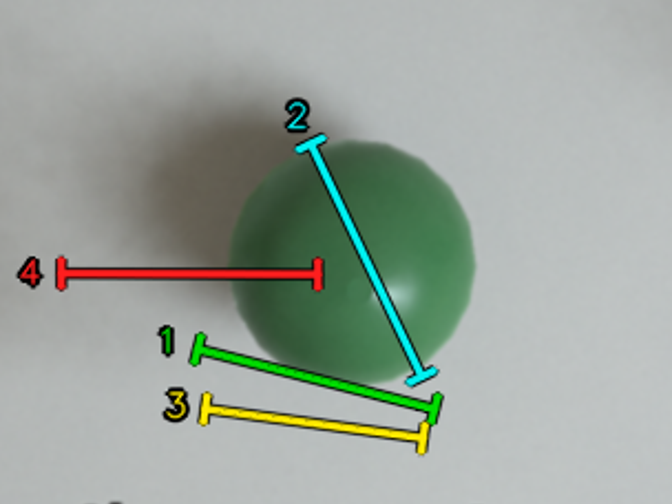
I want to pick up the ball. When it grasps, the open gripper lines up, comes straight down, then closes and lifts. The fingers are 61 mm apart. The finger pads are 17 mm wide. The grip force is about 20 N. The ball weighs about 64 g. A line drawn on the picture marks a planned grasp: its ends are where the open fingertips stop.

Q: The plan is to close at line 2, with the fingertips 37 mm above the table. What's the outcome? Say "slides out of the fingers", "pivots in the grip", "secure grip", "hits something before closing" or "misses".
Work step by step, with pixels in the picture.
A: Open fingertips: [310, 143] and [421, 376]
Way in: clear.
The fingers overlap it by 22 mm from their tips.
Width at the pads: 56 mm
Once gripped, the pads press on it about 10° from head-on.
Weight: about 64 g
Center of mass: [349, 265], 4 mm horizontally from the middle of where it's gripped
The pads can hold that.
Answer: secure grip
